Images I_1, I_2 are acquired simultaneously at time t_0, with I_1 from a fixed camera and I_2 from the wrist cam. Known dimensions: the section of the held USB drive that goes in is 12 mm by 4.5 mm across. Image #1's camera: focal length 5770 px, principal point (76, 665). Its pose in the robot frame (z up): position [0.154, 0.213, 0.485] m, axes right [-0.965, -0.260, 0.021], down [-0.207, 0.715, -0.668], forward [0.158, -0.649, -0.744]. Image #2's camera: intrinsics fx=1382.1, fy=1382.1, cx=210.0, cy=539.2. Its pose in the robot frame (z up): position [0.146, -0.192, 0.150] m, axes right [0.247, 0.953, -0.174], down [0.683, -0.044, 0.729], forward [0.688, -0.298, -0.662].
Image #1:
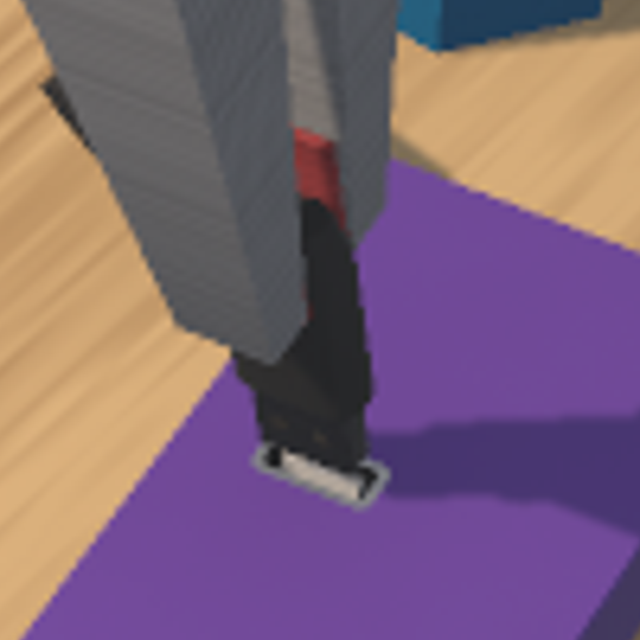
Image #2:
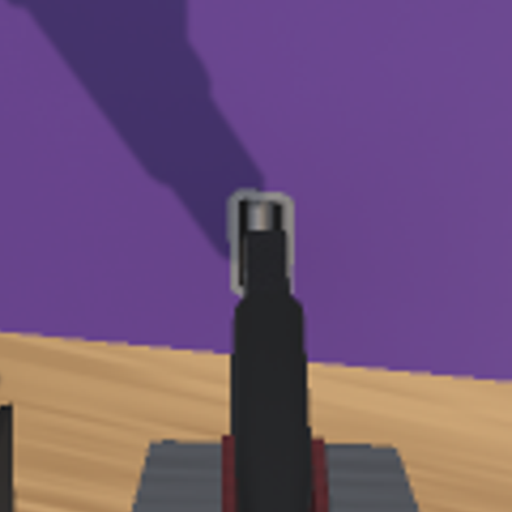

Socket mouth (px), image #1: (320, 467)
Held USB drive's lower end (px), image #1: (315, 447)
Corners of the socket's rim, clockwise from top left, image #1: (280, 433), (381, 473), (360, 502), (259, 462)
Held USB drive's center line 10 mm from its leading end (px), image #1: (306, 392)
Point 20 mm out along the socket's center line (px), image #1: (330, 341)
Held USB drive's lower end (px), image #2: (263, 270)
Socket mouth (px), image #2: (261, 246)
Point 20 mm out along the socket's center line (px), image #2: (233, 356)
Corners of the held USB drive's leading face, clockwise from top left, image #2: (246, 228), (287, 229), (279, 309), (241, 309)
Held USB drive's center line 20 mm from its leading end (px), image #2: (267, 397)
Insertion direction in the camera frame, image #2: [0.17, -0.73, 0.66]
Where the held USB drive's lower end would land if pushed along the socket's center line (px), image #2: (268, 250)
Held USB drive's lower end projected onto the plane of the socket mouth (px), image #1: (313, 471)

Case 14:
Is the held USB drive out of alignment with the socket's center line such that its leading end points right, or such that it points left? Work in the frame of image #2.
Left

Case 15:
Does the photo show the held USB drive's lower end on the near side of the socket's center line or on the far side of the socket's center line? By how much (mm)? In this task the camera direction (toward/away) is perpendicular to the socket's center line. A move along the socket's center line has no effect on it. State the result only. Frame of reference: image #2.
0.3 mm to the far side

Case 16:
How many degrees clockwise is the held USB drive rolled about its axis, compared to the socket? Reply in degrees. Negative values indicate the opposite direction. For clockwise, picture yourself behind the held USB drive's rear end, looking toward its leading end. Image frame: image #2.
+3

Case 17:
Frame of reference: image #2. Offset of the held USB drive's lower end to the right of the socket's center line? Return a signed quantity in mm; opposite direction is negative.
+0.9

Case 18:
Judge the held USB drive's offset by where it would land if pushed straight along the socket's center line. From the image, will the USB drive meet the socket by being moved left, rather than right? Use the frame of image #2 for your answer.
Yes

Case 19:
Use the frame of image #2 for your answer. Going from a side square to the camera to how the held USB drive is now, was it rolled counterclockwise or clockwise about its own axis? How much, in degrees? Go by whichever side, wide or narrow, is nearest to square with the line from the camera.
5 degrees clockwise

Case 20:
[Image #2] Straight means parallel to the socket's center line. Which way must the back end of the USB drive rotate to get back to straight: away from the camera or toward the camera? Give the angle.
Toward the camera, 3°

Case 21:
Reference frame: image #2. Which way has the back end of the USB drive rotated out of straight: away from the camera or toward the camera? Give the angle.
Away from the camera, 3°

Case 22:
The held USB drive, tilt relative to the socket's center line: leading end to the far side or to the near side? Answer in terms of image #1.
Far side
